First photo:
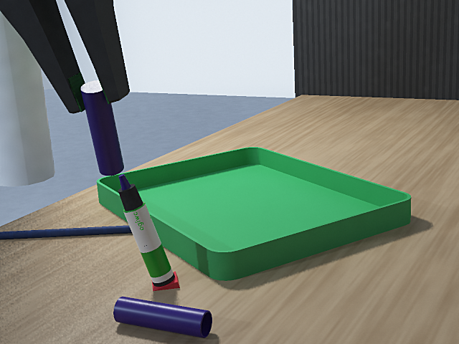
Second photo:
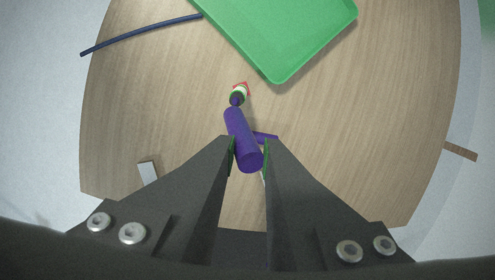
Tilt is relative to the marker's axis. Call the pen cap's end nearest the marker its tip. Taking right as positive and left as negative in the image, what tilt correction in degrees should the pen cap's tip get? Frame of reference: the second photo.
16°
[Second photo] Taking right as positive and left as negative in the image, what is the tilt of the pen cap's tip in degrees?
-16°
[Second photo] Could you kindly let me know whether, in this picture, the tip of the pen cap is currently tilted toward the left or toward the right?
The tip is tilted toward the left.
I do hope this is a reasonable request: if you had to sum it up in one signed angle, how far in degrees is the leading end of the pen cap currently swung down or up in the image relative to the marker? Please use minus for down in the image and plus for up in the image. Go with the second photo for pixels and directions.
+13°
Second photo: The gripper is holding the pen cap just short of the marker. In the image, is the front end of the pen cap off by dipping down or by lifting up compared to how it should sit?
up
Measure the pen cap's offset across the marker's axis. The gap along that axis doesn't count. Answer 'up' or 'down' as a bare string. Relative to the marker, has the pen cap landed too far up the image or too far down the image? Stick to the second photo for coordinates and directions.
down
